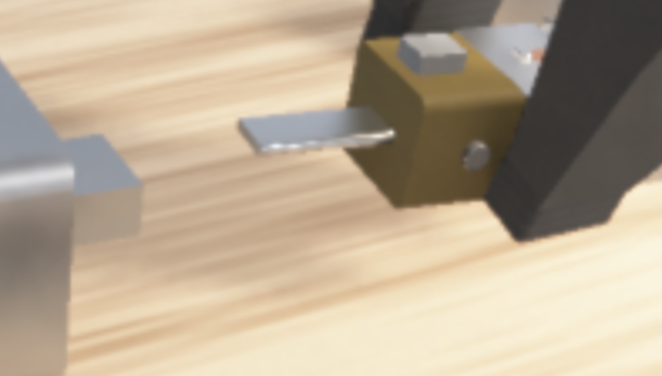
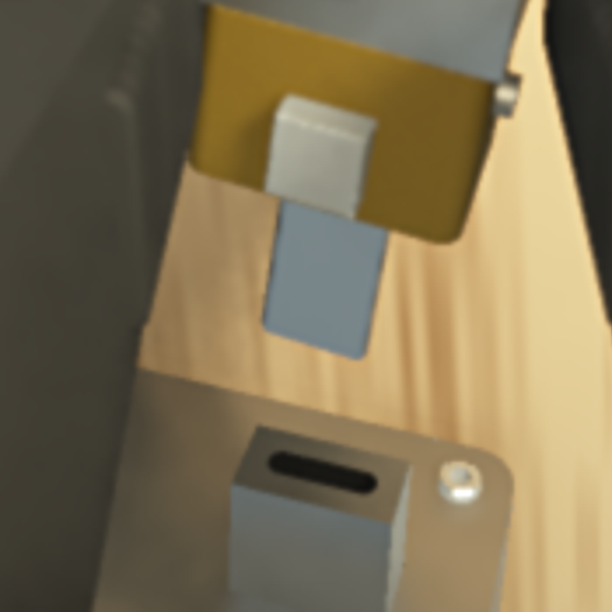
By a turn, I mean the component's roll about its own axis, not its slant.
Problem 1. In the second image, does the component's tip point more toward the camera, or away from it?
away
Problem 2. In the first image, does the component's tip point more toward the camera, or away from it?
toward
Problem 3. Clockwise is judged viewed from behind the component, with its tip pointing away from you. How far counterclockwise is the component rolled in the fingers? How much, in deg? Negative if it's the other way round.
-15
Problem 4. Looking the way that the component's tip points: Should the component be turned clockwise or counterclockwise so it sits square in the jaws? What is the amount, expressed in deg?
counterclockwise, 15 deg
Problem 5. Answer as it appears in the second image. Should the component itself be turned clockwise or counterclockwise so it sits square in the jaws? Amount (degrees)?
counterclockwise, 15 deg
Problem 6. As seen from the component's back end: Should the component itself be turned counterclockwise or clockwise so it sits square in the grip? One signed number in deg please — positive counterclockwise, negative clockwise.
15
